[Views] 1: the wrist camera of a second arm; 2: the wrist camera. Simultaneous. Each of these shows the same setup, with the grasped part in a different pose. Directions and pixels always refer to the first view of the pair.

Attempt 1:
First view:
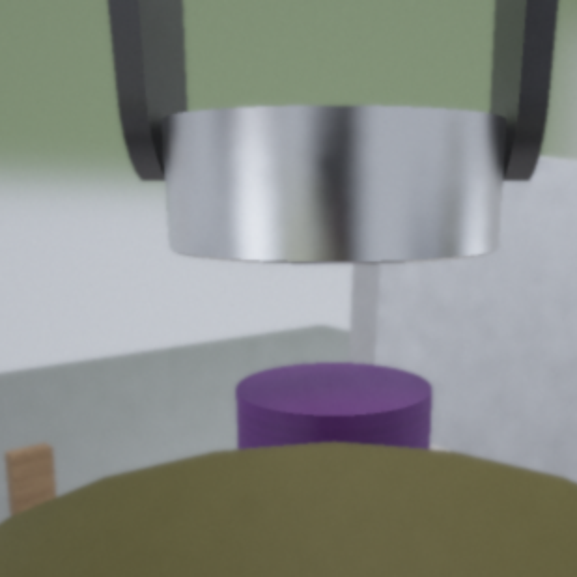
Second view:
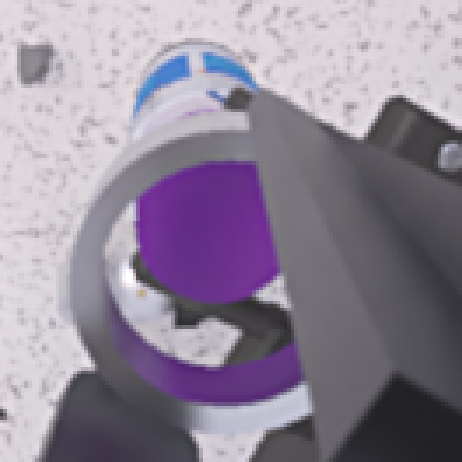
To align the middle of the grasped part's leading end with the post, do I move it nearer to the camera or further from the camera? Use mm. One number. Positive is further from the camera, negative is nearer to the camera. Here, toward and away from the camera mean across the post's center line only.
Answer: 0.0

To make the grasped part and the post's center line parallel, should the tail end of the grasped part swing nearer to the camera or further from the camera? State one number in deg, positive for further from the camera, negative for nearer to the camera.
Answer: 0

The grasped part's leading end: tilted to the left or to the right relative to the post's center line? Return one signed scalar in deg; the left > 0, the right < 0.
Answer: 0

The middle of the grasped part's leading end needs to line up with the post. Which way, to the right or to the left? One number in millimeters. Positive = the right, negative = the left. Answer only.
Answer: 0.0
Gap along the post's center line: 18.0 mm

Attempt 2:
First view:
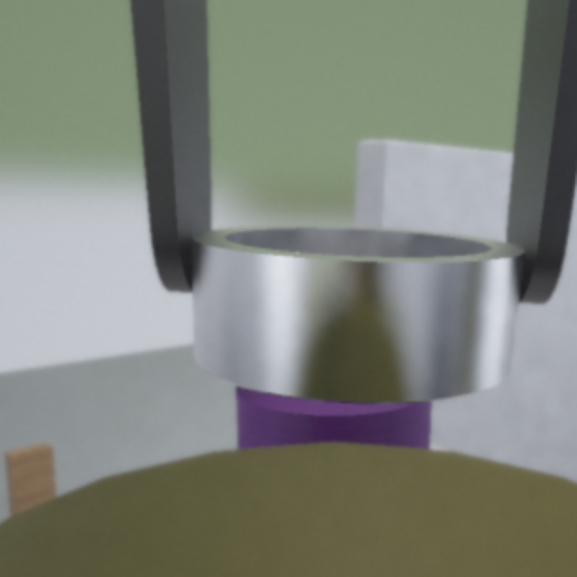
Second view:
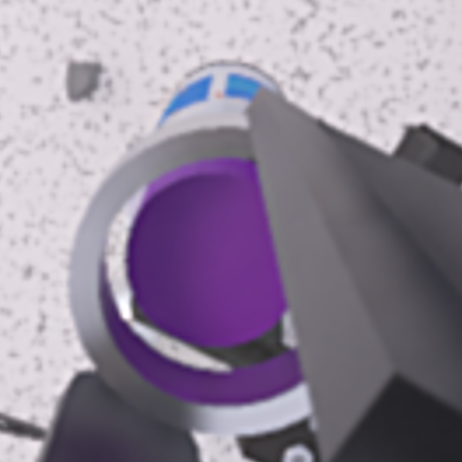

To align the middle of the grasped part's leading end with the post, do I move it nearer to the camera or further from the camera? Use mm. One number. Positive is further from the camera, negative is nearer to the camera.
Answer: 0.5

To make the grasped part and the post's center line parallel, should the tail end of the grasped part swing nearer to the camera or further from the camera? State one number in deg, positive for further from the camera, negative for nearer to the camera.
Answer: 1

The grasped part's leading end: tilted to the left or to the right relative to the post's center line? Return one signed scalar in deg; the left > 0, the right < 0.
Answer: 2

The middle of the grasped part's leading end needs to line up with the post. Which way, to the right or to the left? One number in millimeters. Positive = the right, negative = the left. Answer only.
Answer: -2.4
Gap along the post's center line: 4.2 mm

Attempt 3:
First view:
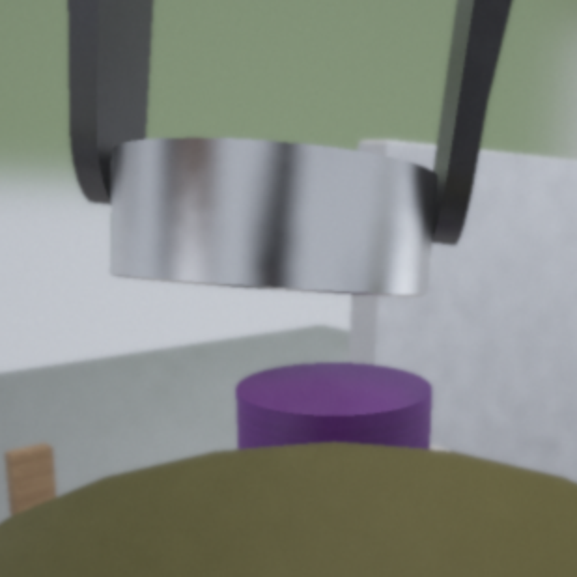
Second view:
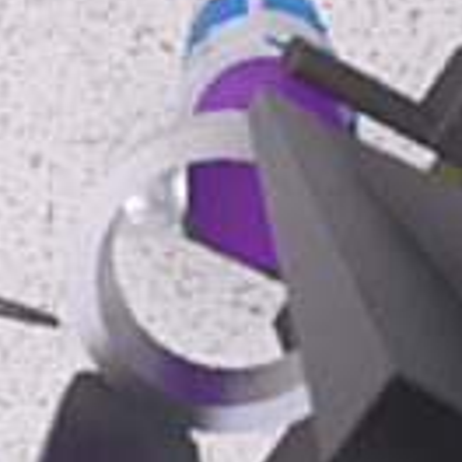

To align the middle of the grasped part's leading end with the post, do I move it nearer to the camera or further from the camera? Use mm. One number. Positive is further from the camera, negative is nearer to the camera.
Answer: -2.6

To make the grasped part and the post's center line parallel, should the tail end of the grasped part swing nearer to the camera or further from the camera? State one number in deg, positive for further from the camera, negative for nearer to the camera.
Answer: -6

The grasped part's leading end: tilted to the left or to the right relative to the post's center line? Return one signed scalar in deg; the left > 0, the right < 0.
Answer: 4

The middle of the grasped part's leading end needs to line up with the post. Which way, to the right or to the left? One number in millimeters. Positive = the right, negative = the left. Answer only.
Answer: 8.0
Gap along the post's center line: 13.0 mm

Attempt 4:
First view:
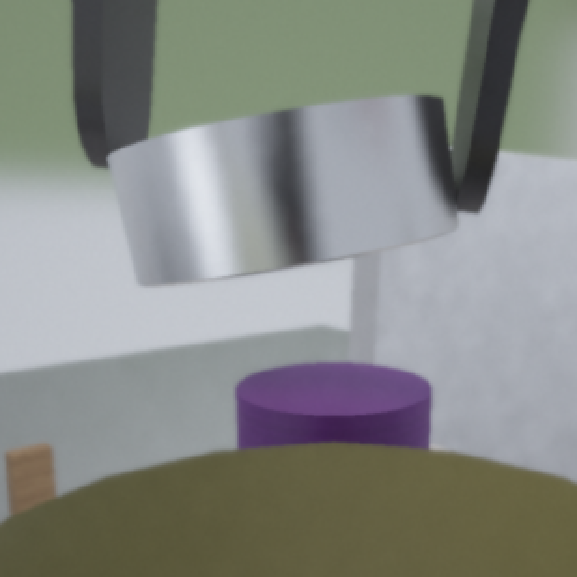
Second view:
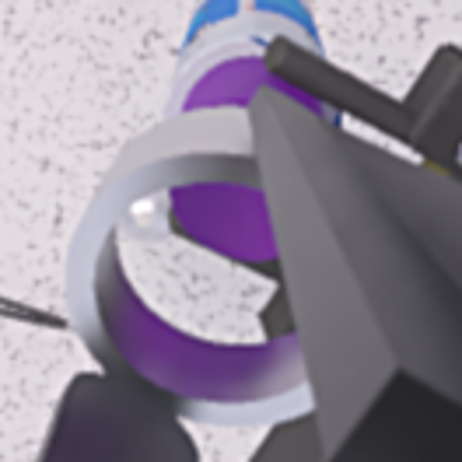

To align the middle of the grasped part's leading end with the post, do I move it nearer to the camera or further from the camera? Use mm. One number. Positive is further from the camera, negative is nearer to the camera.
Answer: -0.4

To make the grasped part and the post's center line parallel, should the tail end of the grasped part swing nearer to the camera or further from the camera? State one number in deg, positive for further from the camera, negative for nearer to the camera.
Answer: -1

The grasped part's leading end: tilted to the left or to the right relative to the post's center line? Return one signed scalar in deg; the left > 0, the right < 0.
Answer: -10

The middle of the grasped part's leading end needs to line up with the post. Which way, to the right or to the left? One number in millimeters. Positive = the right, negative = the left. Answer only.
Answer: 4.5
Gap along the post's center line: 17.1 mm
